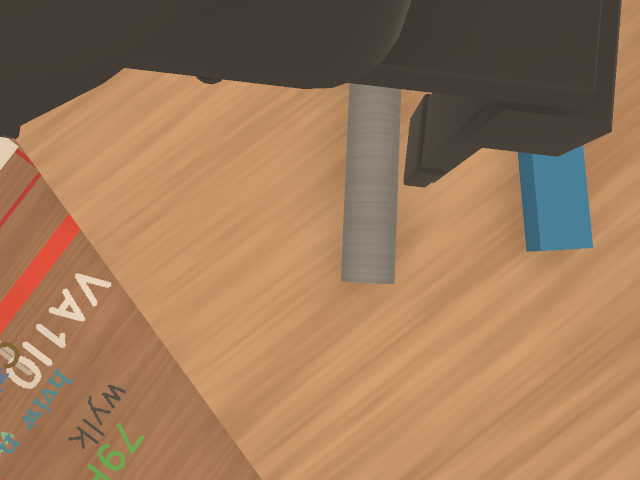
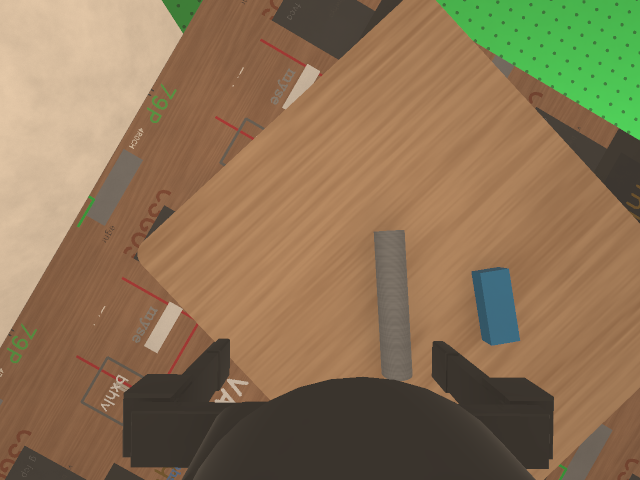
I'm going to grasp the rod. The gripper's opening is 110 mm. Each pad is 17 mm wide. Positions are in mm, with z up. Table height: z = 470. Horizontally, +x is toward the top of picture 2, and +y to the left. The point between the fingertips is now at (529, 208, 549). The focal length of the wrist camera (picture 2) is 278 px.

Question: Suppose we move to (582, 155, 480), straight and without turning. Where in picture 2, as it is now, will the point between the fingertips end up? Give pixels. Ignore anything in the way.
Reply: (393, 254)

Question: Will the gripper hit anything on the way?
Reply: No.
